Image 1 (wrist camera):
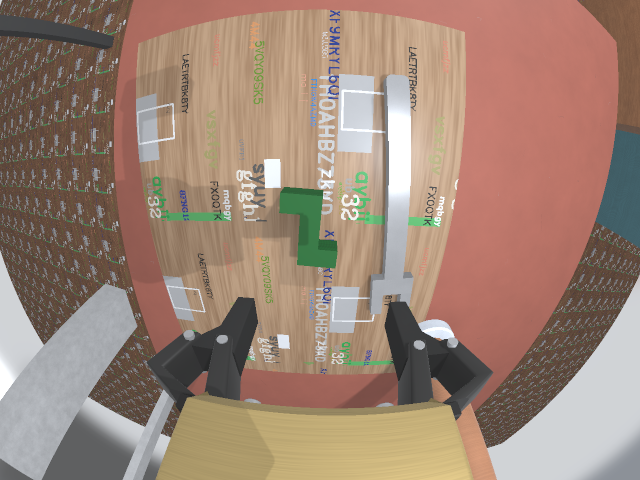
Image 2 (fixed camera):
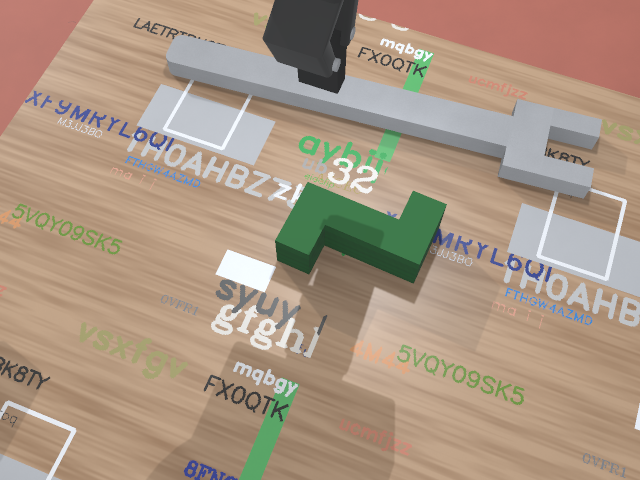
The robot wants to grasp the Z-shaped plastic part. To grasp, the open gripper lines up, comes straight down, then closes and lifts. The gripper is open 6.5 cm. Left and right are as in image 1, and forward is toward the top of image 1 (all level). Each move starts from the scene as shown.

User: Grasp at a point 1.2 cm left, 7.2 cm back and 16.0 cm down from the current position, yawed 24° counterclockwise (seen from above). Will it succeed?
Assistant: No

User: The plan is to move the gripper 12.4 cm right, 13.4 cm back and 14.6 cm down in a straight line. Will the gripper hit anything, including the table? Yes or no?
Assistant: No

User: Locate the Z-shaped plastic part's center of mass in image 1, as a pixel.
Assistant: (309, 227)
